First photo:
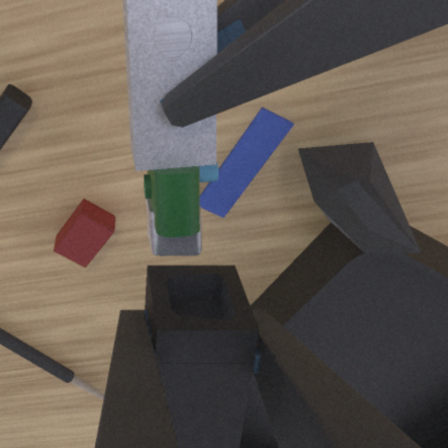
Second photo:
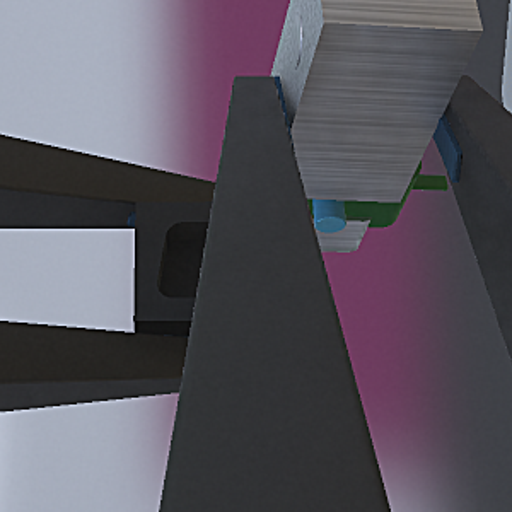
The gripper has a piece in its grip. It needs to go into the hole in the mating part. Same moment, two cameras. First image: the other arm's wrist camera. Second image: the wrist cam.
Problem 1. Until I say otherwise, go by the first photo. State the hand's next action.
Swing the piece's tail end 6° right and 4° towards the camera, pivoting on its tip. Shift the piece 6 mm right and 13 mm towards the camera. Then push it straight in.
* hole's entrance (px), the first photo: (199, 295)
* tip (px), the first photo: (173, 243)
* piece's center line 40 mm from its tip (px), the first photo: (168, 52)
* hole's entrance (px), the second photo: (214, 259)
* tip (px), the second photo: (304, 221)
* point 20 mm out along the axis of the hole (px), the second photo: (218, 202)
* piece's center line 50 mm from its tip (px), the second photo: (380, 11)
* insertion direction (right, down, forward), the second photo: [0.00, 0.56, 0.83]
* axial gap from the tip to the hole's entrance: 5 mm
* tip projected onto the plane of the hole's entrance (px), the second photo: (301, 234)
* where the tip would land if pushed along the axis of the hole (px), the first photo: (172, 261)

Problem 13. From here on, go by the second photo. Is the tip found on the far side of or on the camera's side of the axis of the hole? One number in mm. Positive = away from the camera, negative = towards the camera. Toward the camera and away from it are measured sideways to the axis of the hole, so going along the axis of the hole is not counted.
7

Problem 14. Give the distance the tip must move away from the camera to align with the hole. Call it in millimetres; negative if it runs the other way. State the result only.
-7
